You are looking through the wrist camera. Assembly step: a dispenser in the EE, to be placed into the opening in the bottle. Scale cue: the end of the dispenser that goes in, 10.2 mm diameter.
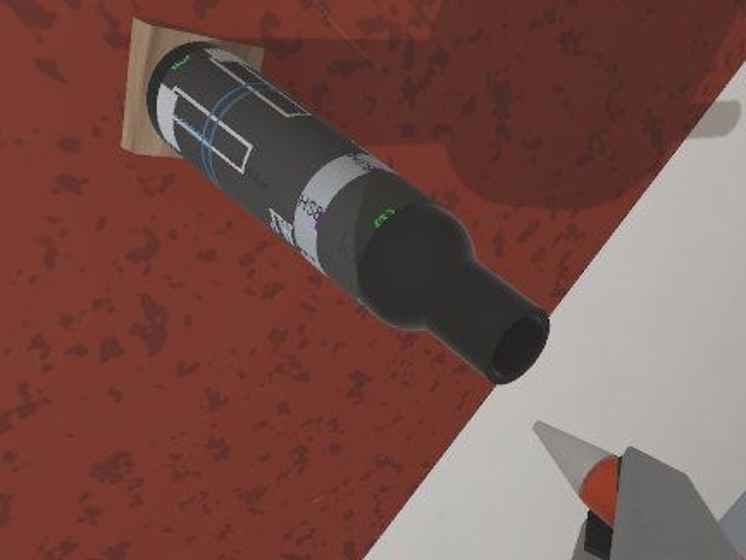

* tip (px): (536, 425)
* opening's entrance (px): (518, 347)
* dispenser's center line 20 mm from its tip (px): (611, 488)
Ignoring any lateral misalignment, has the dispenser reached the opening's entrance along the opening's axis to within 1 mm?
no
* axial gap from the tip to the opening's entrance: 10.4 mm
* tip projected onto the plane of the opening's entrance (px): (498, 394)
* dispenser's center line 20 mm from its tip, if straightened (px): (614, 488)
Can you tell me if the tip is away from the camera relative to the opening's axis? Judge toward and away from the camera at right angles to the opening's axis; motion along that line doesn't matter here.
yes
